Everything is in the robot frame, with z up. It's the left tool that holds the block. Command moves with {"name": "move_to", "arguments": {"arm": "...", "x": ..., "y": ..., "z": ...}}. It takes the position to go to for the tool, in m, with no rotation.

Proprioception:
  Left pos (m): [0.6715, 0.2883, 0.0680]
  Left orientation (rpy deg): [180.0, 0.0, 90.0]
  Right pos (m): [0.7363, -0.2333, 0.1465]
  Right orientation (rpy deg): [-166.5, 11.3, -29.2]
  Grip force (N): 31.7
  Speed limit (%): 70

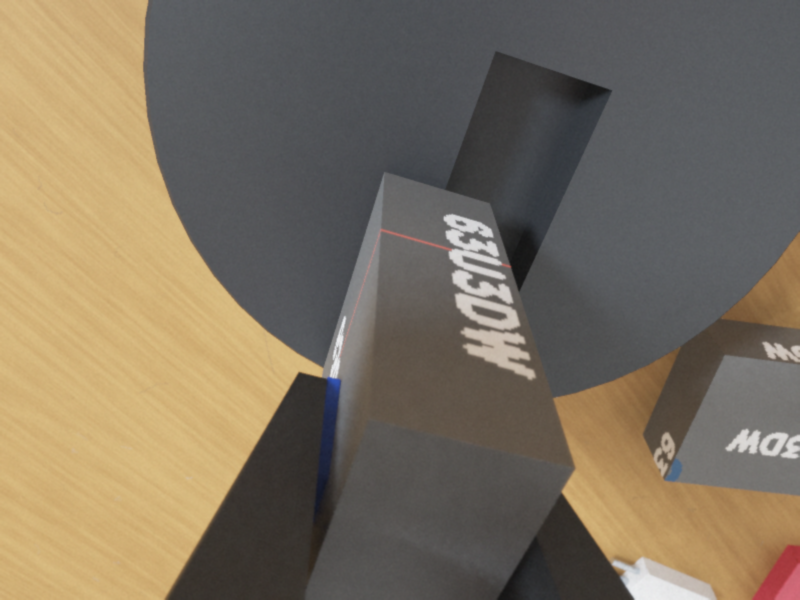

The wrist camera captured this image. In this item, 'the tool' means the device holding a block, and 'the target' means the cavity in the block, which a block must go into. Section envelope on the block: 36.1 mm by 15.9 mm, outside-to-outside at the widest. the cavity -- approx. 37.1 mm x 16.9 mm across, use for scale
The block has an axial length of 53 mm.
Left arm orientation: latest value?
[180.0, 0.0, 90.0]
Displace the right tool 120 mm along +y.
{"name": "move_to", "arguments": {"arm": "right", "x": 0.7363, "y": -0.1133, "z": 0.1465}}
